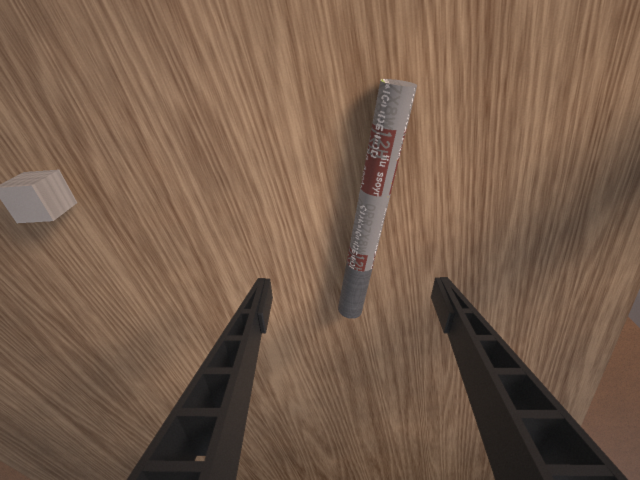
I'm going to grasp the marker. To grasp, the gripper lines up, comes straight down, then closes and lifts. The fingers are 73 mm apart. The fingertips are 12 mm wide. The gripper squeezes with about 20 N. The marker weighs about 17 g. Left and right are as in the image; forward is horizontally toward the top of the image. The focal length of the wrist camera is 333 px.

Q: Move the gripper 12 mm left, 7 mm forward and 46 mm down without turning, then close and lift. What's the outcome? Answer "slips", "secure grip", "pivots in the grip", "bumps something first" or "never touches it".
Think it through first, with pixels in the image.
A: Open fingertips: [260, 223] and [390, 221]
Their height above the table: 7 mm
Way in: clear.
The fingers overlap it by 9 mm from their tips.
Width at the pads: 15 mm
Once gripped, the pads press on it head-on.
Weight: about 17 g
Center of mass: [369, 220], 1 mm horizontally from the middle of where it's gripped
The pads can hold that.
Answer: secure grip

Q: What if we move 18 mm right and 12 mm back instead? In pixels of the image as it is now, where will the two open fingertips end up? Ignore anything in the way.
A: [310, 307] and [465, 307]

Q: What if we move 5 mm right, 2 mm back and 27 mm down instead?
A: [288, 255] and [428, 254]

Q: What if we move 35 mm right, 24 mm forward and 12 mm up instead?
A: [353, 263] and [546, 262]

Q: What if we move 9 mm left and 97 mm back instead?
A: [270, 403] and [388, 404]
